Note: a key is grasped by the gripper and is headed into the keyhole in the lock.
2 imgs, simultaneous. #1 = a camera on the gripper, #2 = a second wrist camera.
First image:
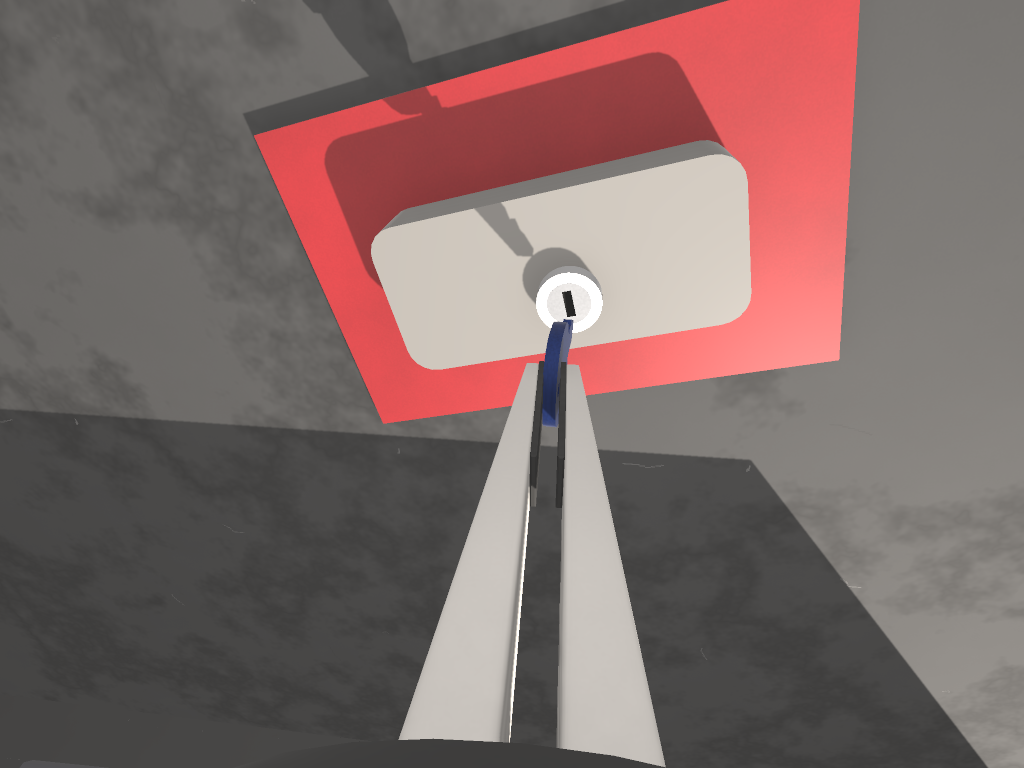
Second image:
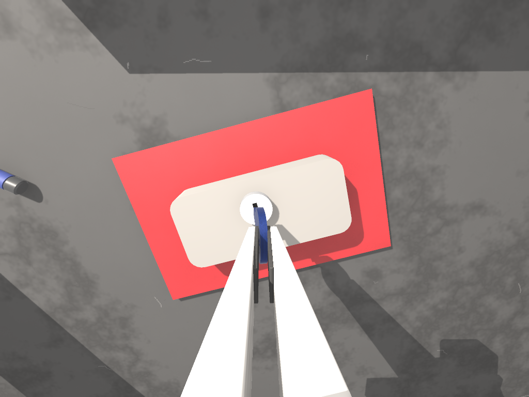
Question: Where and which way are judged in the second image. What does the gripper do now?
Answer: Swing the key's tail end 5° to the left, pivoting on its tip. Turn it 14° anticlockwise, as seen from its tail end. Shift the key 2 mm further from the camera. Then guide it straight in.
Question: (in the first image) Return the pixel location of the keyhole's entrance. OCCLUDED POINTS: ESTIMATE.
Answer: [569, 304]
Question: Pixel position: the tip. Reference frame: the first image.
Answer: [569, 323]
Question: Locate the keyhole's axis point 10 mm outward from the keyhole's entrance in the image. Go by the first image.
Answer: [568, 317]
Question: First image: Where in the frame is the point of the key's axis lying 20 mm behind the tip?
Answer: [561, 353]
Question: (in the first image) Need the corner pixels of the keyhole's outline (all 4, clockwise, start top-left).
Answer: [561, 292], [570, 290], [576, 315], [567, 317]
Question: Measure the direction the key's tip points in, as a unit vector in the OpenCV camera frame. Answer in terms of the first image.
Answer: [0.20, -0.51, 0.83]
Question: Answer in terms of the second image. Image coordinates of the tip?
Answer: [255, 212]
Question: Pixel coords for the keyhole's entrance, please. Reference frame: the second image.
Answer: [256, 209]
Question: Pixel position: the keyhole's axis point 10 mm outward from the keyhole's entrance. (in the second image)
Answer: [256, 214]
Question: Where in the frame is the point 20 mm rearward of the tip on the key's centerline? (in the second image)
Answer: [258, 225]
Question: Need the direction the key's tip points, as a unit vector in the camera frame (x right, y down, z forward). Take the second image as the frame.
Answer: [-0.12, -0.30, 0.95]
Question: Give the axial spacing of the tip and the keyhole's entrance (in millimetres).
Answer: 10 mm
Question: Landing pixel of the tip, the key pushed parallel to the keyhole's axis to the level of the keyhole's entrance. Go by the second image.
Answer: [255, 206]
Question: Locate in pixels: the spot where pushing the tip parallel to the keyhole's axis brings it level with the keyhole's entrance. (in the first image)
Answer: [570, 309]
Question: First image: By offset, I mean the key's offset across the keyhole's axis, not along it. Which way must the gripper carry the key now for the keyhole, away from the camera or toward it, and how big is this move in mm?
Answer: Toward the camera, 2 mm.
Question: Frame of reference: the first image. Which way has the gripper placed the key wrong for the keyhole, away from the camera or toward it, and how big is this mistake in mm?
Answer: Away from the camera, 2 mm.
